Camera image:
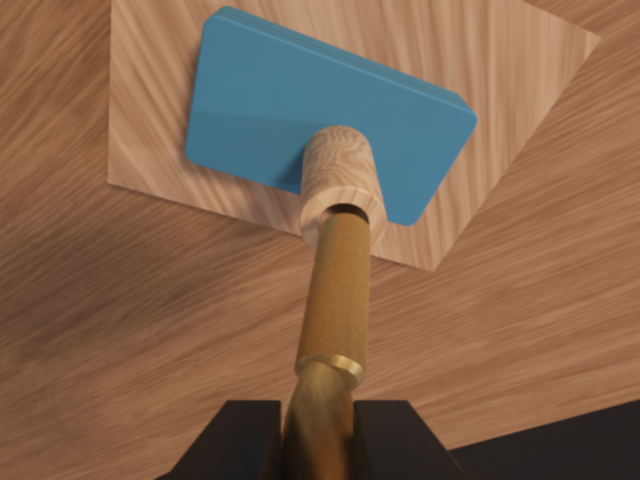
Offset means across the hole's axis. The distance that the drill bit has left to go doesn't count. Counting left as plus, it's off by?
-0.6 mm
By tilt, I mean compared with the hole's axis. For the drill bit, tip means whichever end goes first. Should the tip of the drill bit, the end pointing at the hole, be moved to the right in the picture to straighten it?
No
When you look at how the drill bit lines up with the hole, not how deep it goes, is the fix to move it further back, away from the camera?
Yes
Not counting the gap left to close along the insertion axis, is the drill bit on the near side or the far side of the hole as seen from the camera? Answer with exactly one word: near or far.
near
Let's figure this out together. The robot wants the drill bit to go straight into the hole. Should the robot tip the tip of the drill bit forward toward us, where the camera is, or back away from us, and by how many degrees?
Back away from us, 3 degrees.
